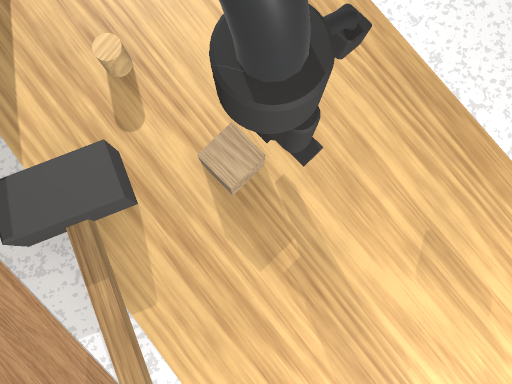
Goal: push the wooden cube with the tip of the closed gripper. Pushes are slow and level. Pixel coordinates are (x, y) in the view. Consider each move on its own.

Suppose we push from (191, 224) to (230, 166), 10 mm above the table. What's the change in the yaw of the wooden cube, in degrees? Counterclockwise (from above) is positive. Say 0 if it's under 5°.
0

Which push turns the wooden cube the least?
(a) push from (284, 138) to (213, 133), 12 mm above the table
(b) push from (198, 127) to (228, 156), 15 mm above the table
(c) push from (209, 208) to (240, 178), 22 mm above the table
(b)

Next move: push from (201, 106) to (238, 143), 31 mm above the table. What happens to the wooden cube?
It slides, and turns clockwise by about 25° (seen from above).

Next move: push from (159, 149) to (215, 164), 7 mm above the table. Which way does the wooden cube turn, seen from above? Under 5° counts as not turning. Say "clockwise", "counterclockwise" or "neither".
counterclockwise
